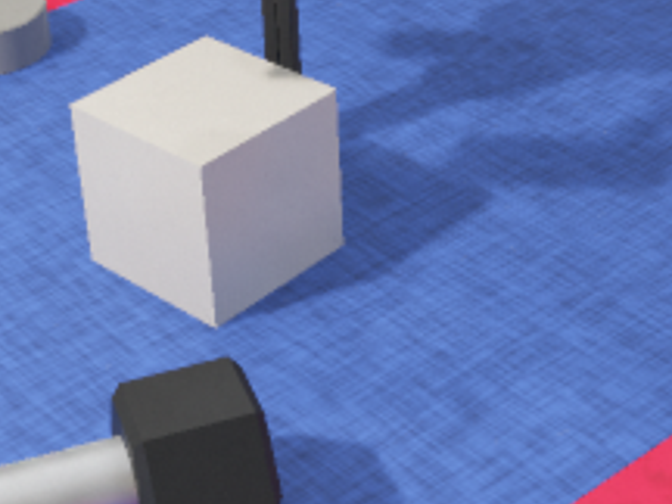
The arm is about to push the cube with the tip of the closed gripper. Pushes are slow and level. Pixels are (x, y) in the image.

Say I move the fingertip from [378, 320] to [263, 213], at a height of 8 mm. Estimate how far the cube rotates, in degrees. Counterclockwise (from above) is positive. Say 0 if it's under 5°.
38
